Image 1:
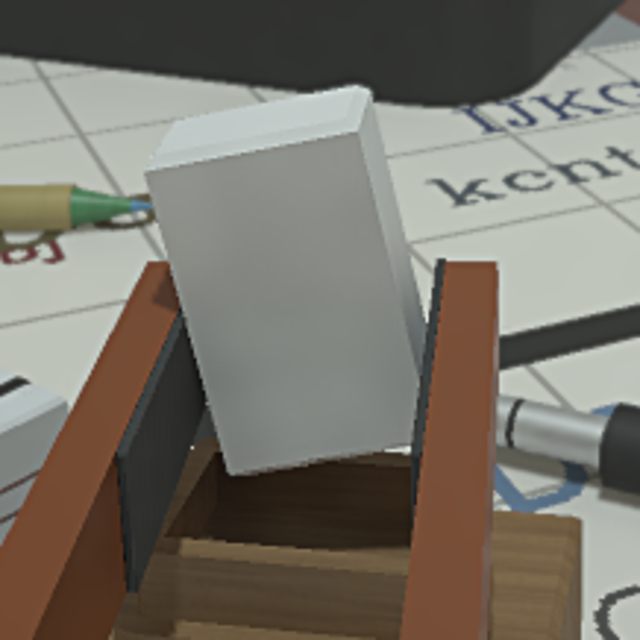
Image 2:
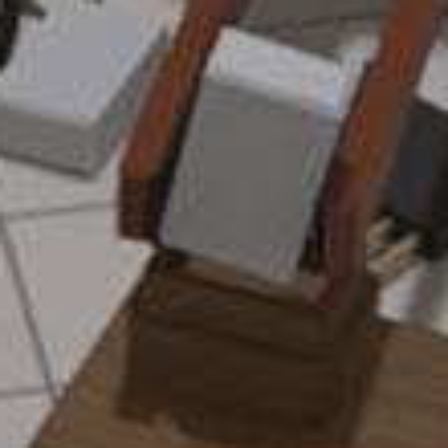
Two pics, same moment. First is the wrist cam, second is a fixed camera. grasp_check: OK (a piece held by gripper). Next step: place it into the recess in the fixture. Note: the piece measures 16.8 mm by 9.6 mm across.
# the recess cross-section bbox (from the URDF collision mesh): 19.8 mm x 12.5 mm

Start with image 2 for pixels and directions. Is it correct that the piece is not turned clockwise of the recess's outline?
Yes
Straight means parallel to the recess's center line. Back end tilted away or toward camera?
toward
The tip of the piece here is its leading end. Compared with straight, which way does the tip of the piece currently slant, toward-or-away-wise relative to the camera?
Away from the camera
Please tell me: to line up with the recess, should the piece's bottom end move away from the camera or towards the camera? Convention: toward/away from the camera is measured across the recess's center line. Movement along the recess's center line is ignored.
Away
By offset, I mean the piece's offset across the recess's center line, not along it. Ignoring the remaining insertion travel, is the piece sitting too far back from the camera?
No.
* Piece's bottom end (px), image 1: [339, 434]
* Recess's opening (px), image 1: [306, 502]
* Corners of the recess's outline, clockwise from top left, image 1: [214, 452], [440, 469], [409, 558], [163, 537]
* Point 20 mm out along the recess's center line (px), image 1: [297, 278]
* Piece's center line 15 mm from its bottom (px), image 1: [297, 272]
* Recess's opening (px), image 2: [255, 256]
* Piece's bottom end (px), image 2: [231, 244]
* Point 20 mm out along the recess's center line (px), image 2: [261, 126]
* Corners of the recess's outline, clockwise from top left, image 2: [200, 208], [348, 246], [312, 305], [162, 265]
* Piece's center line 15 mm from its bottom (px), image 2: [258, 152]
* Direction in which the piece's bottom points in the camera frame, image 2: [-0.21, 0.70, 0.68]
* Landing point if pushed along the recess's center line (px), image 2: [230, 270]
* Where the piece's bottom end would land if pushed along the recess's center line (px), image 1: [341, 478]
